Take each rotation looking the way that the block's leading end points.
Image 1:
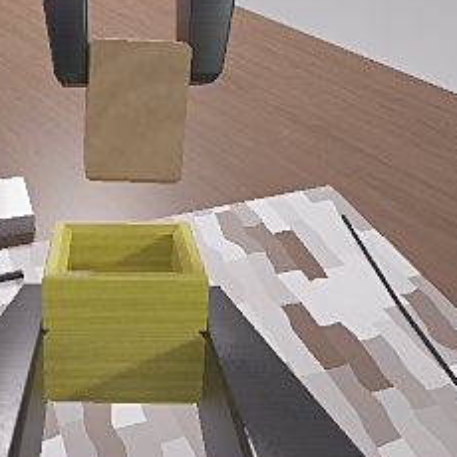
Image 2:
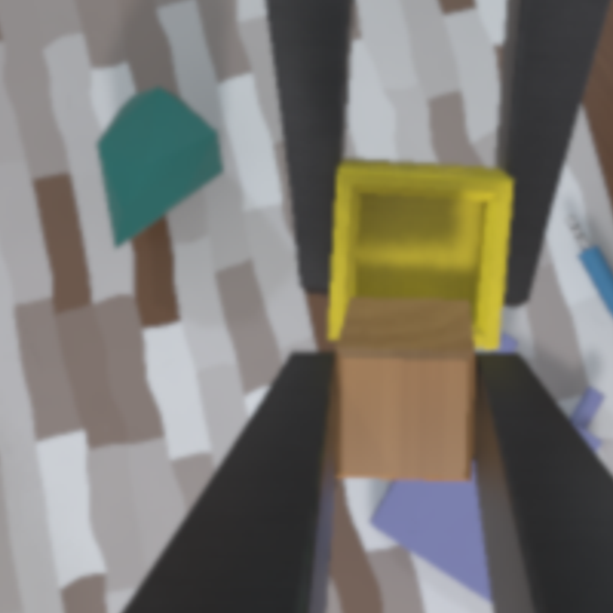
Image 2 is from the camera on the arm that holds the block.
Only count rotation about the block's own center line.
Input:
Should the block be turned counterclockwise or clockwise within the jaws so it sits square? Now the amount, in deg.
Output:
0 deg

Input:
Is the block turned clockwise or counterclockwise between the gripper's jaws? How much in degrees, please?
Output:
0 deg
